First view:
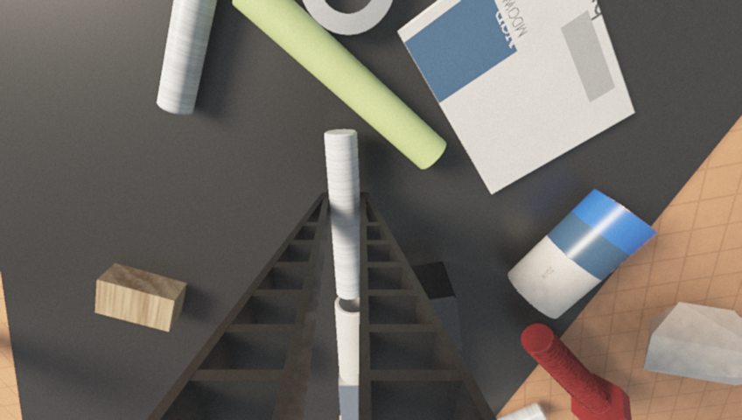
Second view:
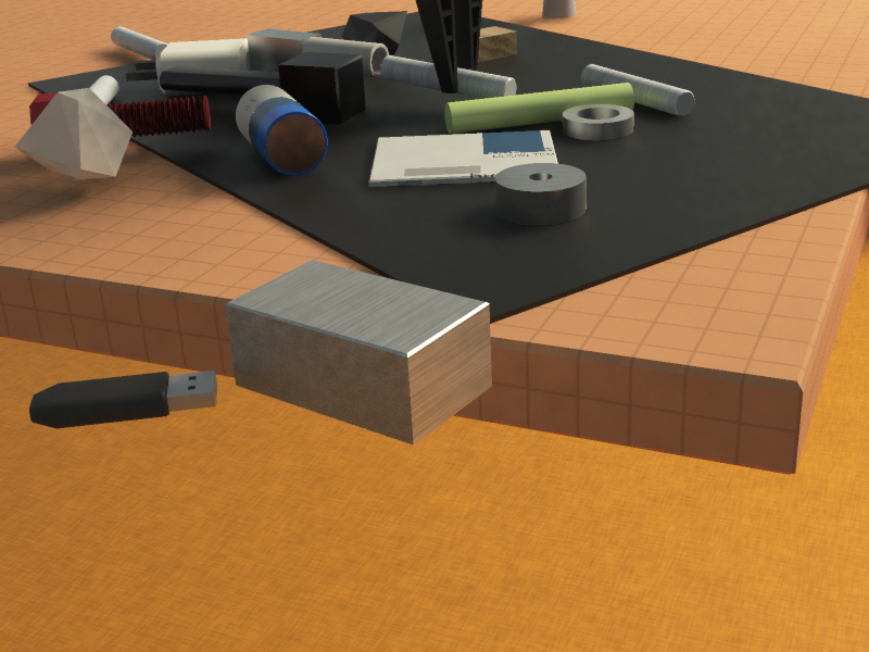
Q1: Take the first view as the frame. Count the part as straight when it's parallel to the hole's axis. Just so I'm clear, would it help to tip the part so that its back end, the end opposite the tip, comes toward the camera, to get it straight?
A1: Yes
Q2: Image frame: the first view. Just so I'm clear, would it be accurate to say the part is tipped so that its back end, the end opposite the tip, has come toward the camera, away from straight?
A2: No
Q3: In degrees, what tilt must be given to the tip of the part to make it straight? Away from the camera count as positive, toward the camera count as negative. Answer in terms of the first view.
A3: +4°
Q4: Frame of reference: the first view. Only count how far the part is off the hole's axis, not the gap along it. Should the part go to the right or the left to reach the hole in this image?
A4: The right
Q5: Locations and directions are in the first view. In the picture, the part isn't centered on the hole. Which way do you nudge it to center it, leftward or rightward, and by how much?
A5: Rightward, 1.2 mm
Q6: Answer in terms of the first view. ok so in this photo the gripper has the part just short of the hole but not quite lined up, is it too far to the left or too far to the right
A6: too far to the left
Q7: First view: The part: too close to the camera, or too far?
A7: Too far
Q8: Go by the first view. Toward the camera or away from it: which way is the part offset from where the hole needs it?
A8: Away
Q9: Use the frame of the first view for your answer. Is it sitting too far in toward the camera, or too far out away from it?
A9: Too far out away from it
